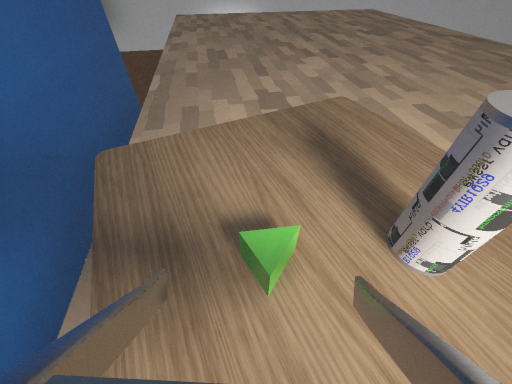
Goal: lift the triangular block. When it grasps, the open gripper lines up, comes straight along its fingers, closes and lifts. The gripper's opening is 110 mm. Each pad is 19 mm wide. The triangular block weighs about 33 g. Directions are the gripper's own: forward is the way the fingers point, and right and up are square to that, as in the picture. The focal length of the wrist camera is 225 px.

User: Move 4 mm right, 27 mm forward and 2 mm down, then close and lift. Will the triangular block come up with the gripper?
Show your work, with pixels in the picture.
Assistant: Open fingertips: (188, 267) and (343, 272)
Their height above the table: 34 mm
Way in: clear.
The fingers overlap it by 7 mm from their tips.
They meet a corner or a slope.
That's too steep for friction to hold.
Answer: No.

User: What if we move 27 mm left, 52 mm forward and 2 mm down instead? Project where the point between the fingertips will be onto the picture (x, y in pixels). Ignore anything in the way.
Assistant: (227, 256)

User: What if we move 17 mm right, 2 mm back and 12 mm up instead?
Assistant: (289, 270)

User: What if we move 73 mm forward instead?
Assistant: (260, 246)

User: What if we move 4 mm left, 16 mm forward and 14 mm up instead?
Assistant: (254, 254)

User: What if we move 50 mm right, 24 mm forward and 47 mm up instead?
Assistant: (337, 204)

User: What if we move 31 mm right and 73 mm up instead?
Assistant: (319, 165)

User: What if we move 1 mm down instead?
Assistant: (259, 289)
